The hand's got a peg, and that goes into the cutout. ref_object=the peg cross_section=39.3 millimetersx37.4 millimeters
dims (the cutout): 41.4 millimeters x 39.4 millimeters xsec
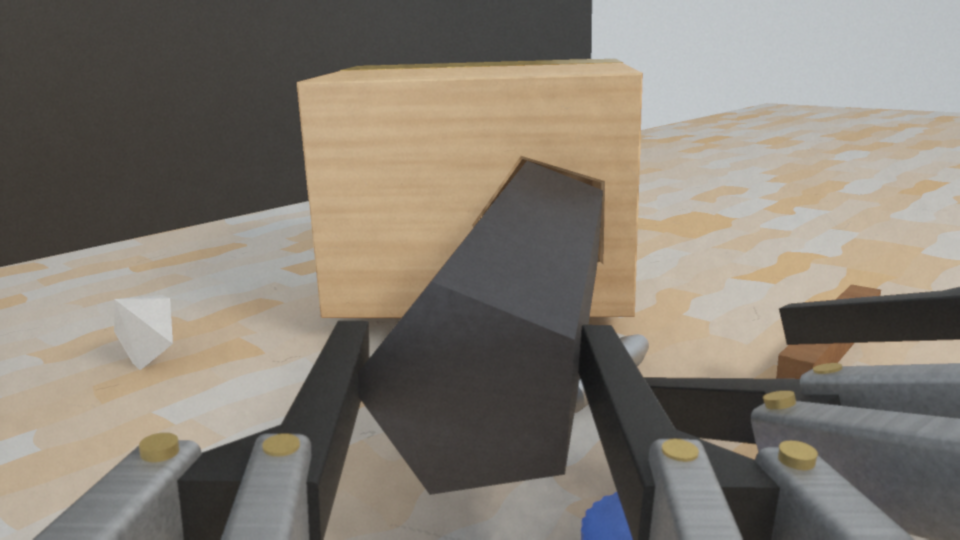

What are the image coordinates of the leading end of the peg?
(544, 225)
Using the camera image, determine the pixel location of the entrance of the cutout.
(544, 224)
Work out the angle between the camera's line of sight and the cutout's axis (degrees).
15 degrees
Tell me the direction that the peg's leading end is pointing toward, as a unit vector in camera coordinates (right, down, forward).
[0.19, -0.30, 0.94]
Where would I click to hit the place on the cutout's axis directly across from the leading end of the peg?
(544, 229)
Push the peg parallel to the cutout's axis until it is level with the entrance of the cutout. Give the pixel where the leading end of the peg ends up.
(544, 220)
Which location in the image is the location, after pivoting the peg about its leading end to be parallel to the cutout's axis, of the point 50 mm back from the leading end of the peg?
(547, 278)
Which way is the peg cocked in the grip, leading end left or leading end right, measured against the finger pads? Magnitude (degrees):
Right, 12 degrees
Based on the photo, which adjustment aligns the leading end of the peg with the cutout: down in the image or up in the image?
Down
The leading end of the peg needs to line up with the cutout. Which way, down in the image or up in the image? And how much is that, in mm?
Down, 1 mm
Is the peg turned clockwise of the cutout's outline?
Yes.
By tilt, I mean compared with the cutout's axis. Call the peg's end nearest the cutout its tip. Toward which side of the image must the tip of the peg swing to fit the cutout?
Left
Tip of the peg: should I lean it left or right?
Left.
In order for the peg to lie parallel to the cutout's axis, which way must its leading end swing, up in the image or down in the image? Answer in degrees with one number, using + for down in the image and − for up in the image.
0
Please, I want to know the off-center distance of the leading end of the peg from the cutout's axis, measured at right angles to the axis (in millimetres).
1 mm
